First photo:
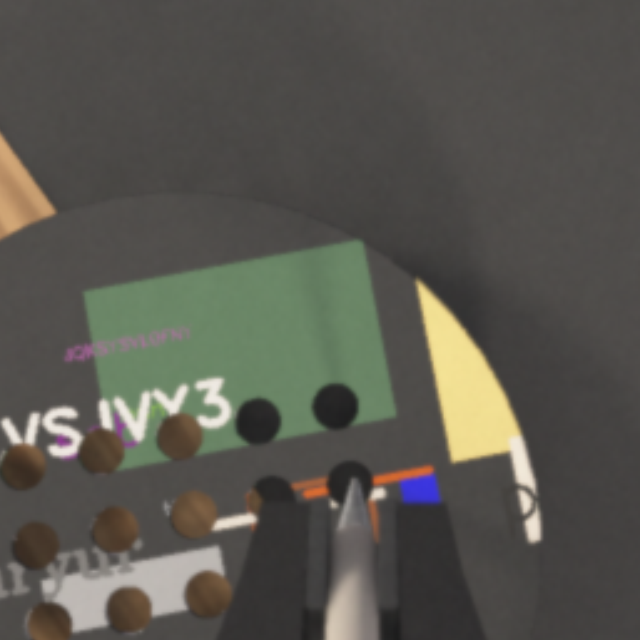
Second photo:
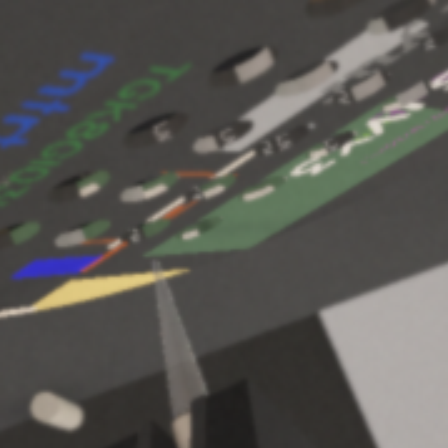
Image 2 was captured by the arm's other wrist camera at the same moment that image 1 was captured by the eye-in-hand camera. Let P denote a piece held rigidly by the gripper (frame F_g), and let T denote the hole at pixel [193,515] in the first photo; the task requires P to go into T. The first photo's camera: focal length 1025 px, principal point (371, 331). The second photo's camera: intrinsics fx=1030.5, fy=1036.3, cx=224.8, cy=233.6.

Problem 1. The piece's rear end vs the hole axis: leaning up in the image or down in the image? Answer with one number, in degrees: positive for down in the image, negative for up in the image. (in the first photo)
16.5

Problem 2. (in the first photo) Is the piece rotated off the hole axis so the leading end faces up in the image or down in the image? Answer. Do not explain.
Up

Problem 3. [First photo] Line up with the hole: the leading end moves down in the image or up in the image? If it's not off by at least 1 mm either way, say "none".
Down

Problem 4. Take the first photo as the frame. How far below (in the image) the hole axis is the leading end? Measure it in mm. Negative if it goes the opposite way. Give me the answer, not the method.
-6
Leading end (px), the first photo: (355, 480)
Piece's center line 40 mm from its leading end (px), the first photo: (352, 606)
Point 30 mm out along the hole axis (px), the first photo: (155, 540)
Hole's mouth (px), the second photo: (282, 140)
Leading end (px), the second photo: (155, 262)
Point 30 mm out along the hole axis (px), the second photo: (382, 366)
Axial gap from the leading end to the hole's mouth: 4 mm
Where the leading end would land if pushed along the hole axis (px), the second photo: (143, 233)
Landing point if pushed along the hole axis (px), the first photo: (355, 478)

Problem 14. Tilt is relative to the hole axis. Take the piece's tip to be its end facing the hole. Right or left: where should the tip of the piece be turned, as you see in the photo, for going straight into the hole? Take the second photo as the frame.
left

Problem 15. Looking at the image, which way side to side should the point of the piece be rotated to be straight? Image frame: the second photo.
Left
